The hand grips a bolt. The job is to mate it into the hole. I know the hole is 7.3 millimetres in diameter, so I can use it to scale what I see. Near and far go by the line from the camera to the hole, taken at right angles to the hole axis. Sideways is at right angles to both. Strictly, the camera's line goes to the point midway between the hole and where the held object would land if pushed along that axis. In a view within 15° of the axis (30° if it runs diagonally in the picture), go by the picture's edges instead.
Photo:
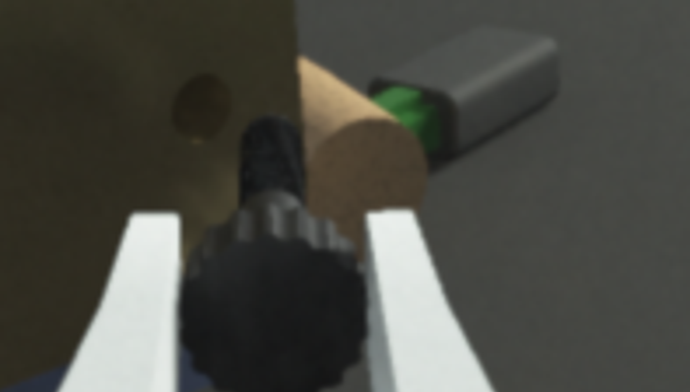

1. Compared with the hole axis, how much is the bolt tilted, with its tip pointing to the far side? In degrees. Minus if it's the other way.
+29.7

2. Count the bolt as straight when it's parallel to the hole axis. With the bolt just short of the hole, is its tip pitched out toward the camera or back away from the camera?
Back away from the camera

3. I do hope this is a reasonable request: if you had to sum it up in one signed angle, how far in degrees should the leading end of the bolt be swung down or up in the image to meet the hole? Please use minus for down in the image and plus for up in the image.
-18.8°

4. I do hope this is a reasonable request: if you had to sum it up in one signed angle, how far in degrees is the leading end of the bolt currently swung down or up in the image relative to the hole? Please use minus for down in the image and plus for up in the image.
+18.8°

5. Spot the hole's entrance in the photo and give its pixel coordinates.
[202, 108]

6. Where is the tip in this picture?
[271, 142]

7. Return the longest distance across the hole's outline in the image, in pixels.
72 px

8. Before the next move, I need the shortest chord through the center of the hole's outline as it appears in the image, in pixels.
57 px

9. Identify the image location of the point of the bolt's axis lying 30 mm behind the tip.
[273, 281]

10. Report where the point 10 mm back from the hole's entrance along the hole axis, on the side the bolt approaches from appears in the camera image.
[258, 135]

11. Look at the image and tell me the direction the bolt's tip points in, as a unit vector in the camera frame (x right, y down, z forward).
[0.01, -0.33, 0.94]

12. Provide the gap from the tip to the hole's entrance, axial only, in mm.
12 mm

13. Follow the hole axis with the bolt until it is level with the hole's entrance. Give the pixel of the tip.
[200, 108]
